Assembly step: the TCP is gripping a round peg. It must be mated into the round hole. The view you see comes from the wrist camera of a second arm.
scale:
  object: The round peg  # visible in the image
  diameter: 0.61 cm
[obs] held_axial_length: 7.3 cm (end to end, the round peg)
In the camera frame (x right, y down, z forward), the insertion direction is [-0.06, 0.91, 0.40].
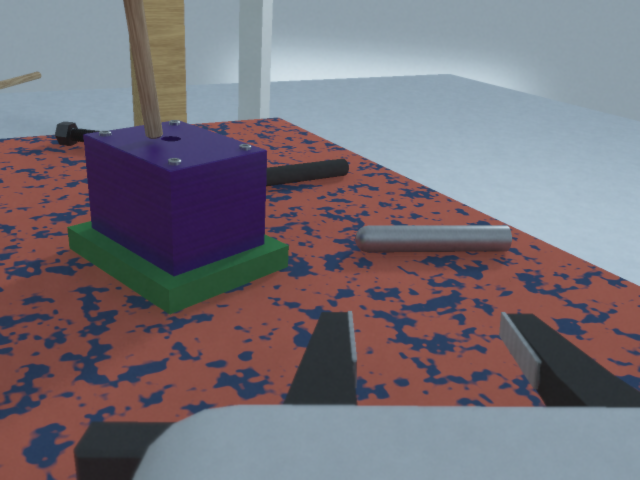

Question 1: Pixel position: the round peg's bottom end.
[154, 136]
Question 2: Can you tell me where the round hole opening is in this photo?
[171, 138]
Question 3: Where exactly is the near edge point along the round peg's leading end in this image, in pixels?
[154, 139]
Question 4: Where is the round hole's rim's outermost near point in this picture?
[171, 141]
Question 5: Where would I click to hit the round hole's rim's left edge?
[160, 138]
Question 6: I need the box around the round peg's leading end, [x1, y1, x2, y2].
[148, 134, 160, 139]
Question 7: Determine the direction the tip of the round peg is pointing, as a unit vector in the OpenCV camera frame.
[0.00, 0.84, 0.54]
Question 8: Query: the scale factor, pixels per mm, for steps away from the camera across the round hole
0.7
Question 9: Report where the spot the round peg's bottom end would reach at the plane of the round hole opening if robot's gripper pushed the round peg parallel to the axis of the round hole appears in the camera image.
[154, 140]
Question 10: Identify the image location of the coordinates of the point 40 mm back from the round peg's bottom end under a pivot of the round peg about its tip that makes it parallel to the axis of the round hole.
[149, 18]
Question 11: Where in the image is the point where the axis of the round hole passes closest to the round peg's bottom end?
[170, 135]
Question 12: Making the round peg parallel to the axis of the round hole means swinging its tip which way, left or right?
left
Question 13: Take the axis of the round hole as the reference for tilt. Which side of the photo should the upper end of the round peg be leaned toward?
The right.
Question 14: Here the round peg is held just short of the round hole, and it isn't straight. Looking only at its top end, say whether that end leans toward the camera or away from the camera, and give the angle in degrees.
Toward the camera, 8°
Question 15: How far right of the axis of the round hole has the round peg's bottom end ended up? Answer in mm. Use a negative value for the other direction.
-6
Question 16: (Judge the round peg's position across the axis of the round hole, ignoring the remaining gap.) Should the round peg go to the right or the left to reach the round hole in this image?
The right
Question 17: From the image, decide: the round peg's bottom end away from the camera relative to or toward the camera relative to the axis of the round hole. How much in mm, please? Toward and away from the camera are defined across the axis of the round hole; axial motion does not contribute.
toward, 2 mm
